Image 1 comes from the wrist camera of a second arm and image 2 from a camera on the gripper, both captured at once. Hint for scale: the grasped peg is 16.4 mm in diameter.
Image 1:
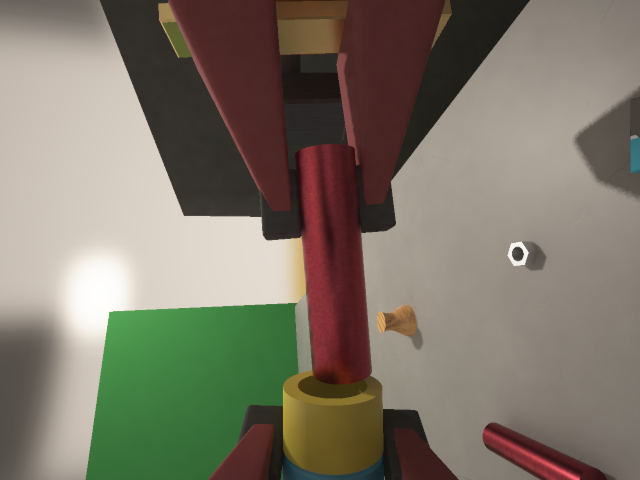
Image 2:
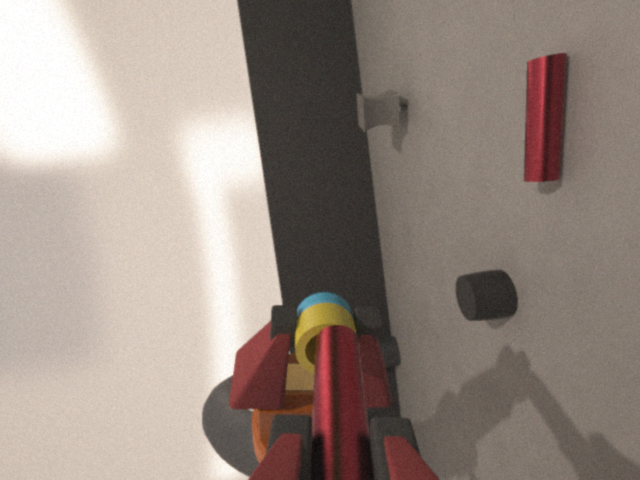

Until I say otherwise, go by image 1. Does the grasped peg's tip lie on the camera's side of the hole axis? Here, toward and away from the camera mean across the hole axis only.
no
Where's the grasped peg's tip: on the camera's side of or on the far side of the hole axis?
far side
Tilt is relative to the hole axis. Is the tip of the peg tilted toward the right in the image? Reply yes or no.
yes
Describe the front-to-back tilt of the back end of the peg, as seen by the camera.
Leaning toward the camera
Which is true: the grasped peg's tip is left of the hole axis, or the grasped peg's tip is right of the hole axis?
right
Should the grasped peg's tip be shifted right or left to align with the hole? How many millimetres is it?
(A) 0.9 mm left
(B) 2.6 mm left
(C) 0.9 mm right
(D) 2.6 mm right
B
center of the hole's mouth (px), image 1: (332,384)
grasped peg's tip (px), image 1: (342,371)
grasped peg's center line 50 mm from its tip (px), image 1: (327,189)
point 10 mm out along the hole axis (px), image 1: (332,345)
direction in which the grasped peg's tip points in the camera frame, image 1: [0.08, 1.00, 0.01]
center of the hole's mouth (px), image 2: (327,350)
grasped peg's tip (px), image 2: (337,341)
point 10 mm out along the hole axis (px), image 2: (330,369)
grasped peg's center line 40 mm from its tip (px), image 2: (340,446)
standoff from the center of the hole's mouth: 1.6 mm
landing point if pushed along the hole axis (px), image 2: (336,338)
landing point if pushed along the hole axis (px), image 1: (342,376)
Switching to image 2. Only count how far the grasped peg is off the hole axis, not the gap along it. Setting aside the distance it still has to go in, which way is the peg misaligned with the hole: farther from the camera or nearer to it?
Nearer
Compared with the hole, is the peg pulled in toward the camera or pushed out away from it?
Pulled in
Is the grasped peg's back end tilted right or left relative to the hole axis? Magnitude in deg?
left, 5°
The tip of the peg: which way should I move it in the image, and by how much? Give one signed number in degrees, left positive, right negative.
5°
